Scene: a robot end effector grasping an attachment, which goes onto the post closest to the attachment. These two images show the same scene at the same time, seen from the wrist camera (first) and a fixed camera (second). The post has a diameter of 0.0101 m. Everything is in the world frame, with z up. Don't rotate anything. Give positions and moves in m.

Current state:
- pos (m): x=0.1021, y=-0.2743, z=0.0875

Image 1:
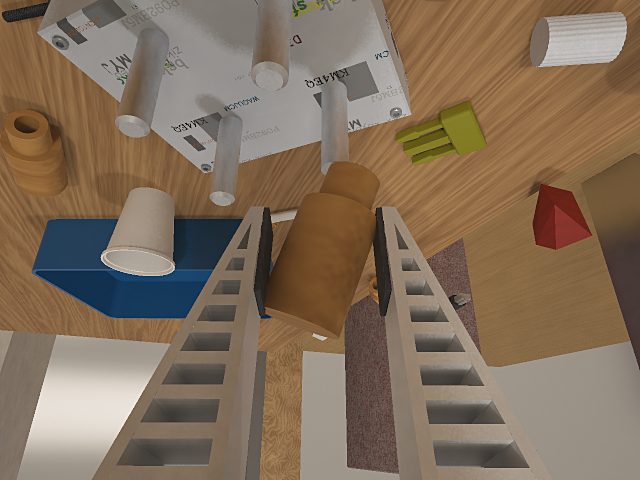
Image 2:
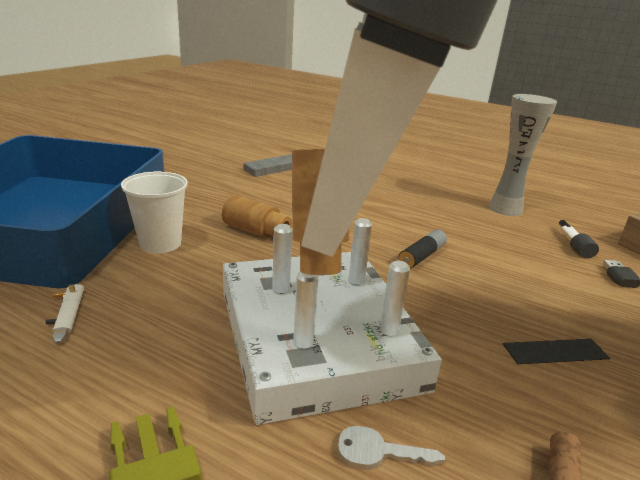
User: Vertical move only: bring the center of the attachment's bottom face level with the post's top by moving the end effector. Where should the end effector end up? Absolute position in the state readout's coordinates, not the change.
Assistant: x=0.1021, y=-0.2743, z=0.0817
